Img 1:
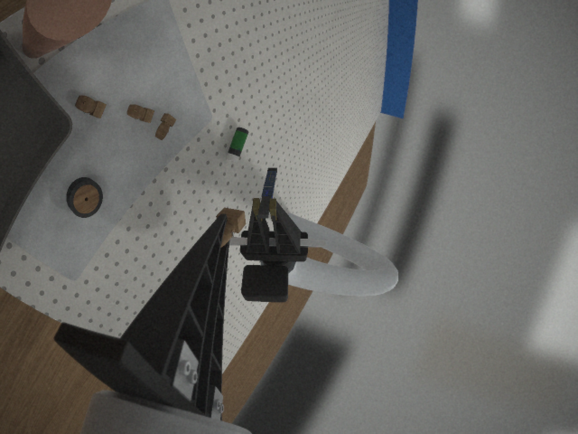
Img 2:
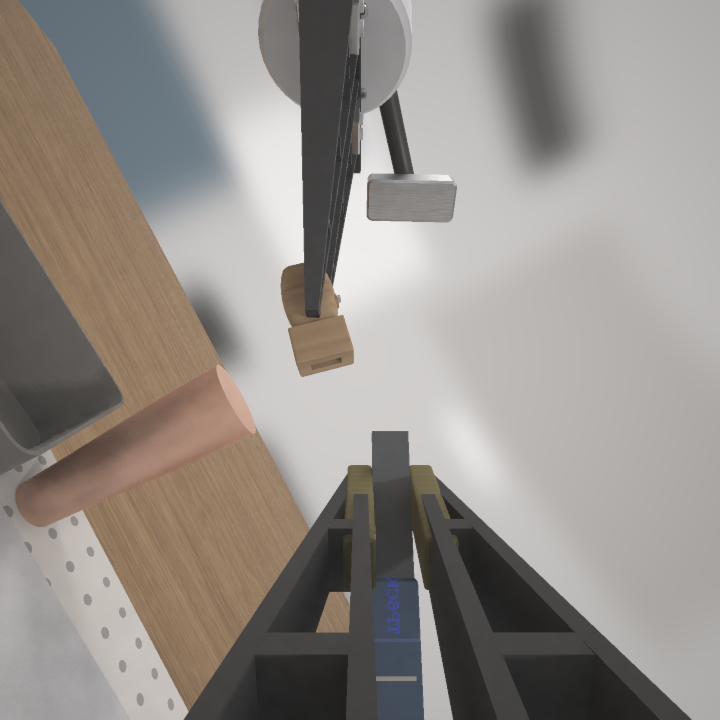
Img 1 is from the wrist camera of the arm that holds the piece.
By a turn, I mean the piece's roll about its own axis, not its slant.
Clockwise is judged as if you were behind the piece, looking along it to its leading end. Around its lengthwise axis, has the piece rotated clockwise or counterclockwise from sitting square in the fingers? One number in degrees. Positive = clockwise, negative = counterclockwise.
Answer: 0
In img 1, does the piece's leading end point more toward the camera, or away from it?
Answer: away
